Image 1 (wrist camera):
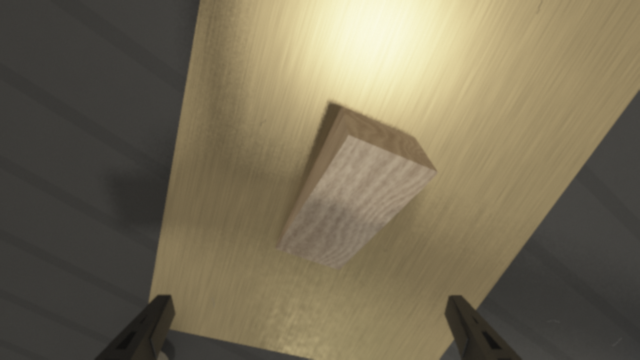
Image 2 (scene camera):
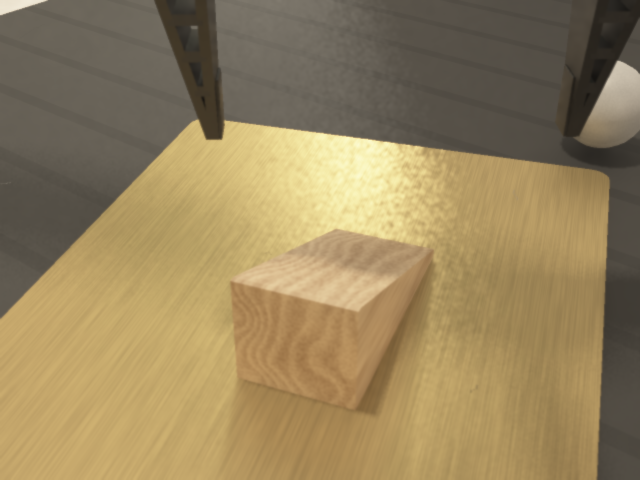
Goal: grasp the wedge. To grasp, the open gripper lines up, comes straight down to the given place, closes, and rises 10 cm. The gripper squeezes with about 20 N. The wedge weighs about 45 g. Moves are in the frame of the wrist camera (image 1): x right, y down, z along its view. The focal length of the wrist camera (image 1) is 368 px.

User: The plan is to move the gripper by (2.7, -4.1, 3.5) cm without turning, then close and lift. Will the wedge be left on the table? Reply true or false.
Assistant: false
